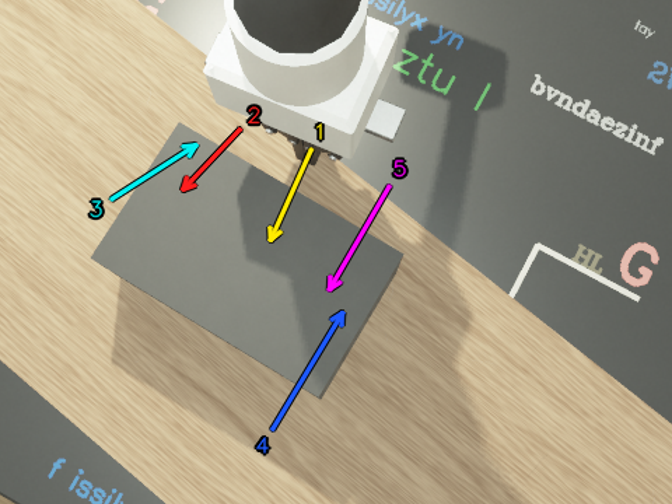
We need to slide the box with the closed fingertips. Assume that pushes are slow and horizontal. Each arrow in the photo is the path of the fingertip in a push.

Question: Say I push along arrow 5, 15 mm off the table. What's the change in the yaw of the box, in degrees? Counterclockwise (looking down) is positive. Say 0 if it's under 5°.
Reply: -21
